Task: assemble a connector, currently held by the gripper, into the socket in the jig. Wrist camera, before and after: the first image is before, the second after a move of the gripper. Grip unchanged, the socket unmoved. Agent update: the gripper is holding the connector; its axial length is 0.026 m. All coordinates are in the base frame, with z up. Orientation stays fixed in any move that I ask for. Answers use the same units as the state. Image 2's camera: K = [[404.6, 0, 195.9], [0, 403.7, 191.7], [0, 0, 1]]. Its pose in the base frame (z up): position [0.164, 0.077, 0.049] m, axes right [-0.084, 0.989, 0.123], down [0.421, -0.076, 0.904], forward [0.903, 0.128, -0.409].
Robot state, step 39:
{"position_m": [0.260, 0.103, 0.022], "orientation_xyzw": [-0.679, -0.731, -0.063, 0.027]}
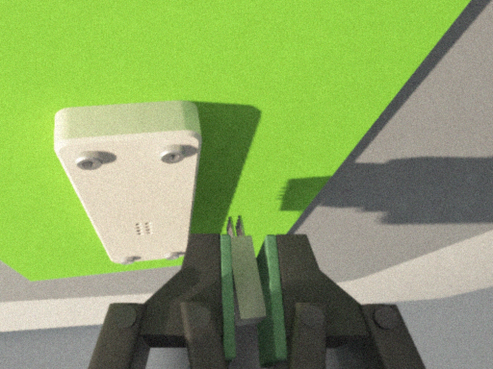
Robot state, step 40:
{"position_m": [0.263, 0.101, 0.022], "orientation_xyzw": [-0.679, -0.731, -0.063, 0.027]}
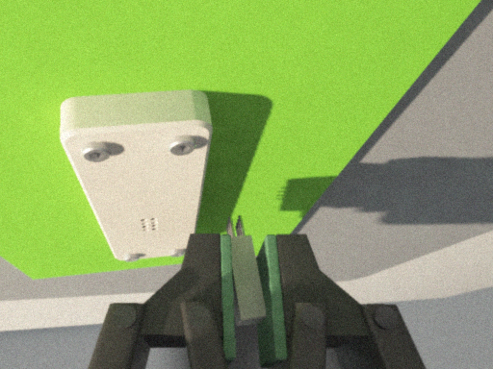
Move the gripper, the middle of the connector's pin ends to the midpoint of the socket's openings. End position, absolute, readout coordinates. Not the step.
[0.264, 0.079, 0.020]
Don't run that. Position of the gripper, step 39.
[0.260, 0.103, 0.022]
